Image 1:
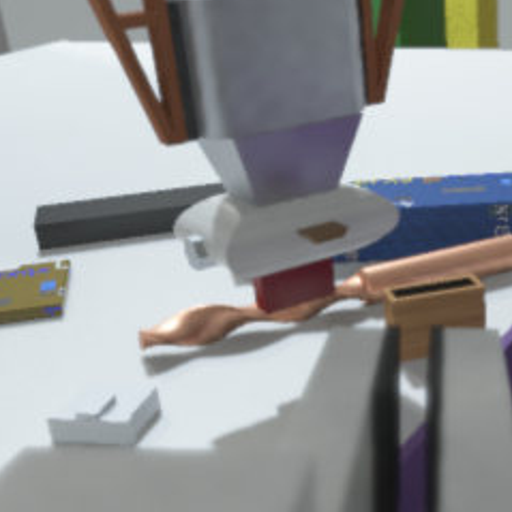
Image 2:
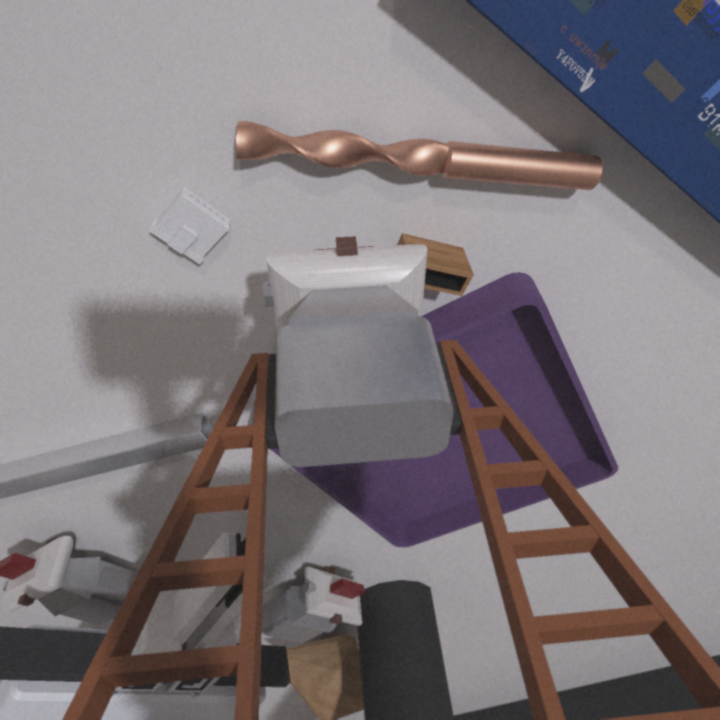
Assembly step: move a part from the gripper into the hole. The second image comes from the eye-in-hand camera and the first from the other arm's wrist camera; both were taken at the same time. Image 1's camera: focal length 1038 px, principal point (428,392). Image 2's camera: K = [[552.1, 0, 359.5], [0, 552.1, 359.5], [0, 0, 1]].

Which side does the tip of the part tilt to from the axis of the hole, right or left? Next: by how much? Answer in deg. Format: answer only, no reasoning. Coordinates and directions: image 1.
0.0°
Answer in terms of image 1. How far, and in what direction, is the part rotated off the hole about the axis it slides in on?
18.7 degrees counterclockwise
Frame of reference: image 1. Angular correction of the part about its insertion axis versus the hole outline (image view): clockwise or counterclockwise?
clockwise
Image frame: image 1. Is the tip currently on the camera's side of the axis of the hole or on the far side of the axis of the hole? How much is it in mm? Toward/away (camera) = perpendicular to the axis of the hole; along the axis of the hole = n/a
4 mm to the camera's side
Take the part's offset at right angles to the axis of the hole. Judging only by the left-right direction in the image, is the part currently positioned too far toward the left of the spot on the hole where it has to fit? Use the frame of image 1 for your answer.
Yes
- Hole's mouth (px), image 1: (433,287)
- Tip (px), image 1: (296,301)
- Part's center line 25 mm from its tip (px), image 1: (282,182)
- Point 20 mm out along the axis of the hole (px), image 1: (427,195)
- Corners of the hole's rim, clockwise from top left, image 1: (389,289), (468,276), (477,285), (396,298)
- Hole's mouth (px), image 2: (436,278)
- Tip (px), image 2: (343,253)
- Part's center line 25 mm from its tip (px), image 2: (350,313)
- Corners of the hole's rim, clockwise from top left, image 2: (411,264), (467,277), (459,292), (404,280)
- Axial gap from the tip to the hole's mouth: 1 mm
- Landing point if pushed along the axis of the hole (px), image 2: (343,251)
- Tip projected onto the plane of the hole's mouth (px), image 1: (297,306)
